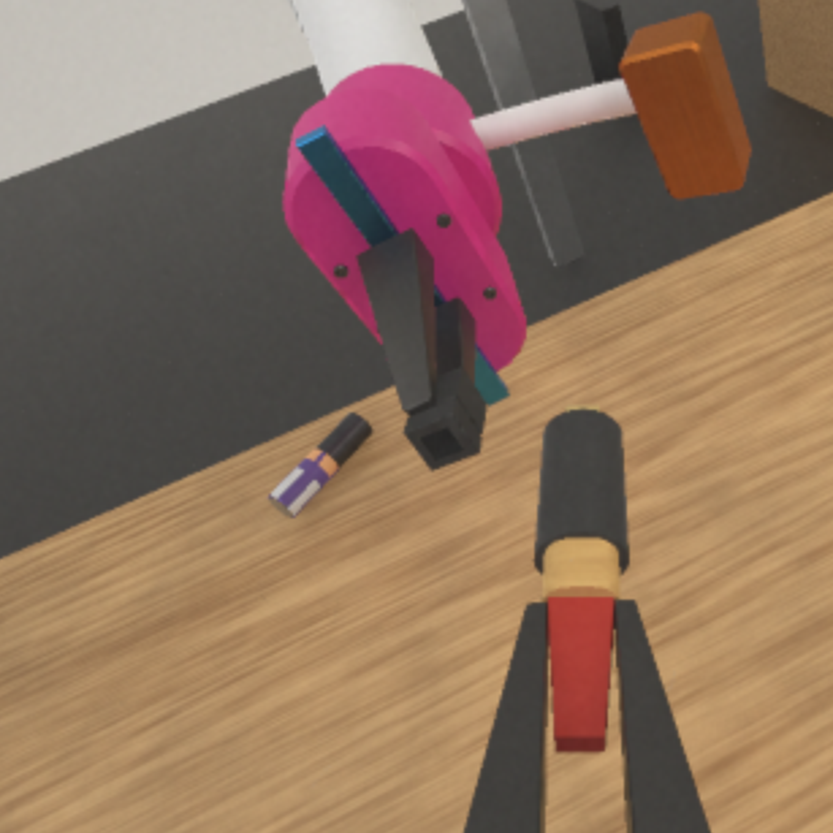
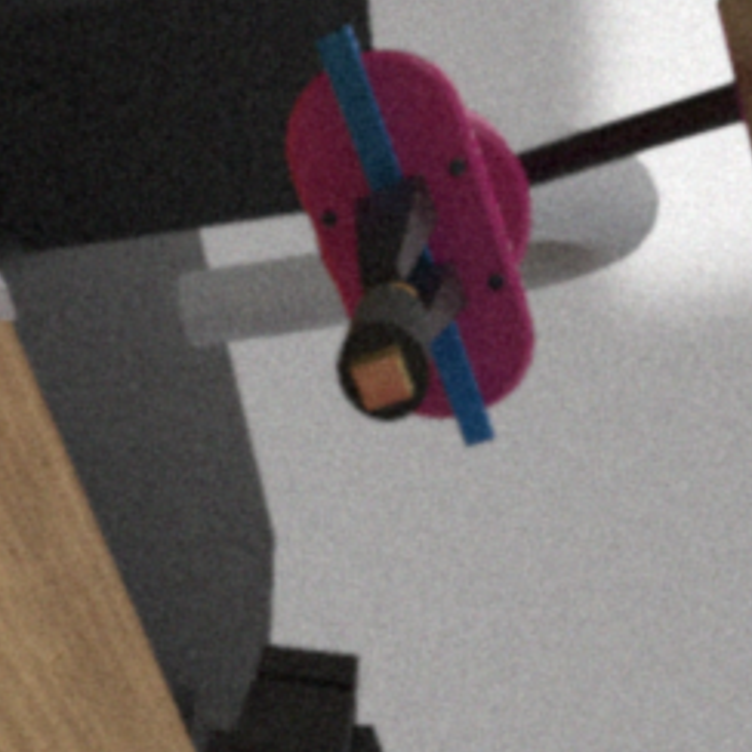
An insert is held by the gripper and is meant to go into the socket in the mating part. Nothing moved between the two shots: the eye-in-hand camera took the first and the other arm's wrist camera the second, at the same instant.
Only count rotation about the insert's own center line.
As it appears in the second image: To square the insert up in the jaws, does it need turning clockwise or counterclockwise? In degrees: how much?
0.0 degrees
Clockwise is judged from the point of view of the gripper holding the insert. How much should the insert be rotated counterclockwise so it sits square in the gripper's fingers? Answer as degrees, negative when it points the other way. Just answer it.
0.0
